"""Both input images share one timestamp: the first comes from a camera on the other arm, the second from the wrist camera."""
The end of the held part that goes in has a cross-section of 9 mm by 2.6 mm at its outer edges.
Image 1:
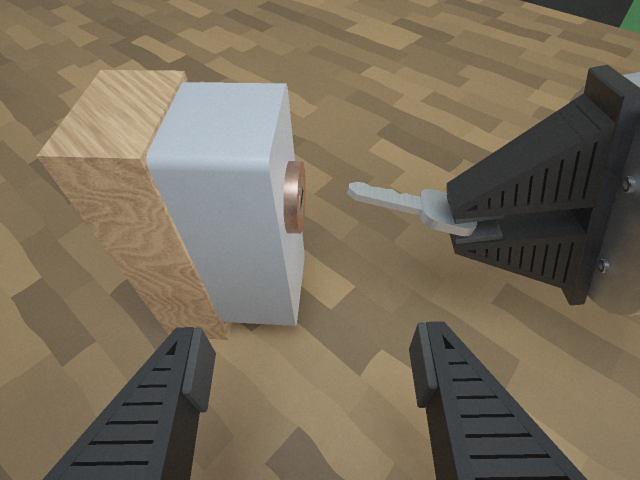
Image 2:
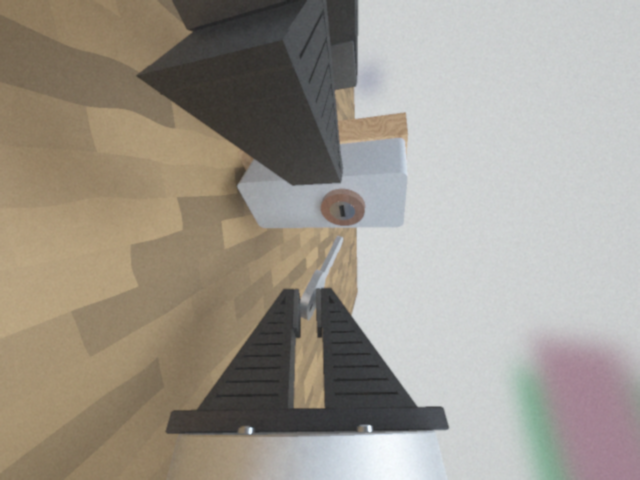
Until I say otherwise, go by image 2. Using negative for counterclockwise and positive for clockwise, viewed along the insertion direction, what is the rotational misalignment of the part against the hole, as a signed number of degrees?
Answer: +11.1°

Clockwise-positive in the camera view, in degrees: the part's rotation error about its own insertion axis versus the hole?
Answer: 11.1°

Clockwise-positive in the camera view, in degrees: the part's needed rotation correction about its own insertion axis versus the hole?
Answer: -11.1°

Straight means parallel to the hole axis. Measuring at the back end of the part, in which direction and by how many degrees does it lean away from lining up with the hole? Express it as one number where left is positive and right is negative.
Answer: +13.2°

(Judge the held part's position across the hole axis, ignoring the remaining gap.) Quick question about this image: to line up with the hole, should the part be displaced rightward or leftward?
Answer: It should be displaced leftward.

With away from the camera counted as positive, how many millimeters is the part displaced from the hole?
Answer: 5 mm

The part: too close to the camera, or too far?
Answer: Too far
